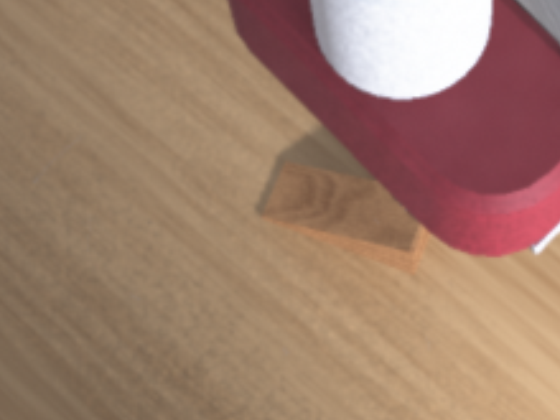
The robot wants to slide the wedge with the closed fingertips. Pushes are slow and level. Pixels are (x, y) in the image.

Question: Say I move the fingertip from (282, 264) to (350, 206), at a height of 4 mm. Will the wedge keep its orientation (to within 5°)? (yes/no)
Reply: no
